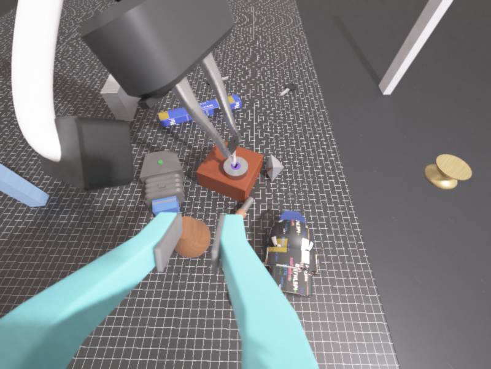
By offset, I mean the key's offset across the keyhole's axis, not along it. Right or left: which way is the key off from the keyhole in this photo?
It's off to the left.
